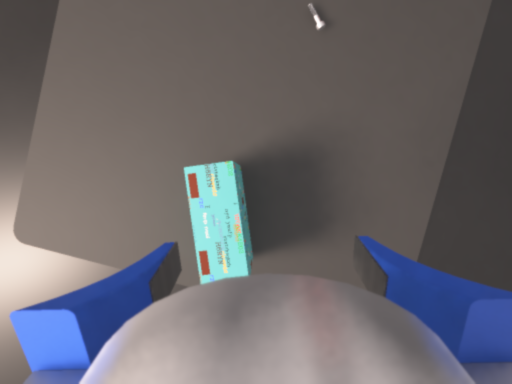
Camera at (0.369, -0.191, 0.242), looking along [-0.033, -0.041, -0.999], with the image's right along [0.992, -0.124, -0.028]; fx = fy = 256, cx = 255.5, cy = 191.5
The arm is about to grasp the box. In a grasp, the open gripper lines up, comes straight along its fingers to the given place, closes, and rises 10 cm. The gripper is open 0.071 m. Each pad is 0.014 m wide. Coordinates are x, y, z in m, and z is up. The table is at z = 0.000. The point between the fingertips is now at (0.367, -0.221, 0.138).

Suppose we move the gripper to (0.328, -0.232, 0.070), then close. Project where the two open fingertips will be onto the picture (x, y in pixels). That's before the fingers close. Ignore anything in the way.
(158, 249) and (262, 246)

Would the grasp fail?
Yes

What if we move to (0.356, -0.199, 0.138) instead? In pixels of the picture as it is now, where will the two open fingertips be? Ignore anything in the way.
(146, 207) and (319, 201)
